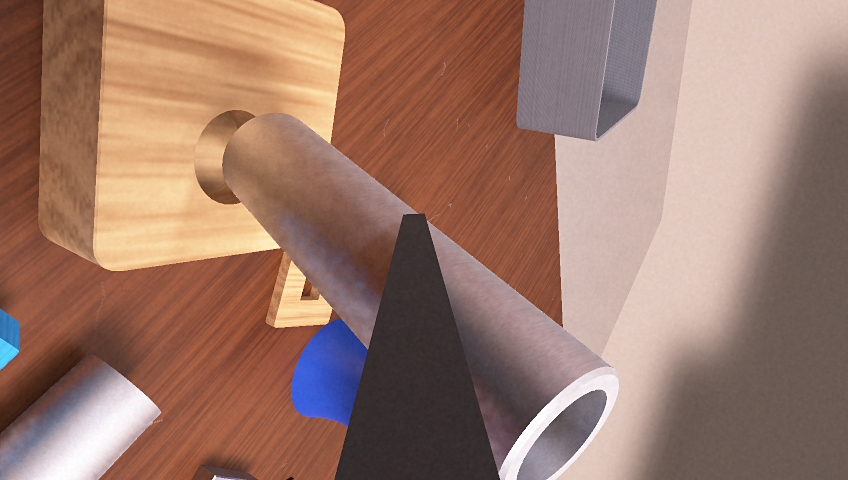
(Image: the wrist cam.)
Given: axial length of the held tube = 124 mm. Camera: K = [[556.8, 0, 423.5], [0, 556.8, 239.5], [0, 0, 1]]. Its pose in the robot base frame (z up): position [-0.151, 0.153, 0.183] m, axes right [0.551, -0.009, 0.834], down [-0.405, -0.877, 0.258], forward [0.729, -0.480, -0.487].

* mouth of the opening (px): (235, 158)
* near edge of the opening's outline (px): (195, 147)
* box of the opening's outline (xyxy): [194, 109, 271, 204]
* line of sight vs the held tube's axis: 34°
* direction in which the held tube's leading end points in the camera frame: [-0.60, -0.50, 0.63]
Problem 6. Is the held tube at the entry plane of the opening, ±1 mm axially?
no
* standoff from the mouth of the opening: 16.9 mm
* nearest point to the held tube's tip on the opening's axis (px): (270, 168)
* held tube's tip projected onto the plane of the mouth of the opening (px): (235, 150)
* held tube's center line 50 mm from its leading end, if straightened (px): (397, 194)
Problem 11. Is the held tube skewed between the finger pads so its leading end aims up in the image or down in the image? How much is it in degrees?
up, 7°
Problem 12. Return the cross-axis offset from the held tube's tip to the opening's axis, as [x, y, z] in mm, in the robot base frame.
[-0.6, -2.5, 0.0]
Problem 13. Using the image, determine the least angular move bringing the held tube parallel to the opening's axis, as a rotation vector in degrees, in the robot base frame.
[-8, 20, 0]
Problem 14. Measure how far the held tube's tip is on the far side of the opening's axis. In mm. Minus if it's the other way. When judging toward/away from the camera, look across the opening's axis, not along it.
-0.7
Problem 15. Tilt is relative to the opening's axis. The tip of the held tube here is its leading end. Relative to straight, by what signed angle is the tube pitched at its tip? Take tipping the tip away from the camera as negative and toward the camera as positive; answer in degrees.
-13°
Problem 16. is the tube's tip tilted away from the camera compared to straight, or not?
yes
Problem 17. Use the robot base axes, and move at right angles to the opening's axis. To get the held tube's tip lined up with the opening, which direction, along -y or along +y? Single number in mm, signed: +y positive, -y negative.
-2.5
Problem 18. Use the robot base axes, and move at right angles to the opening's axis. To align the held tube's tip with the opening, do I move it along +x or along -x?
-x
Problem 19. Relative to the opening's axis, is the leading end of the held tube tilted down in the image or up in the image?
up
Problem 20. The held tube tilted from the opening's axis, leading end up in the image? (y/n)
yes
